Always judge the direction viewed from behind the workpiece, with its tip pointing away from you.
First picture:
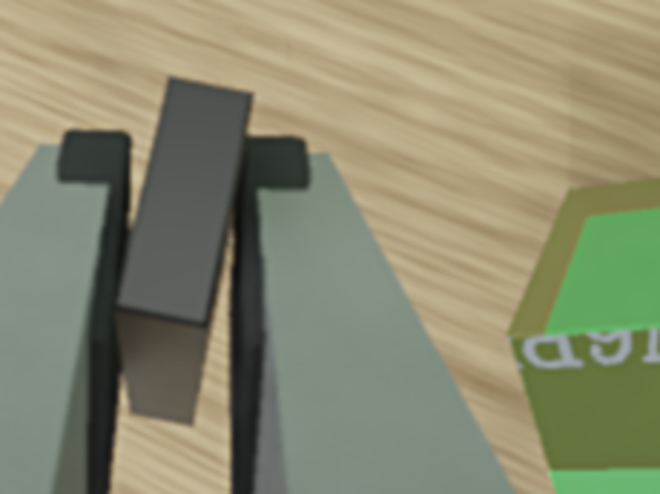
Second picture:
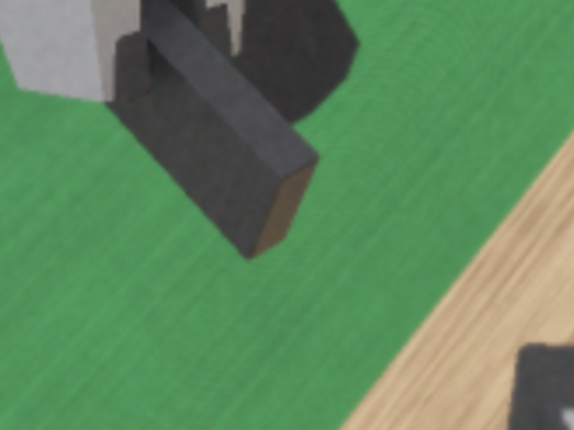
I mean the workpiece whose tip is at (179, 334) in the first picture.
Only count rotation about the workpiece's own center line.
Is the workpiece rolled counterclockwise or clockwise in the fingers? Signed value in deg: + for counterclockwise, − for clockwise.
-10
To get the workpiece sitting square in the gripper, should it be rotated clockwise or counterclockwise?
counterclockwise
